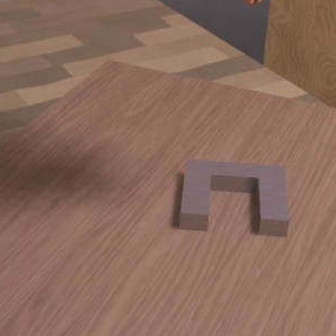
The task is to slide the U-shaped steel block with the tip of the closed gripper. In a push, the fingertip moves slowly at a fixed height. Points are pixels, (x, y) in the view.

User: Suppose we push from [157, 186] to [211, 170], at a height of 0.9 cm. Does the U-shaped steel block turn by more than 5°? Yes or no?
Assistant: Yes
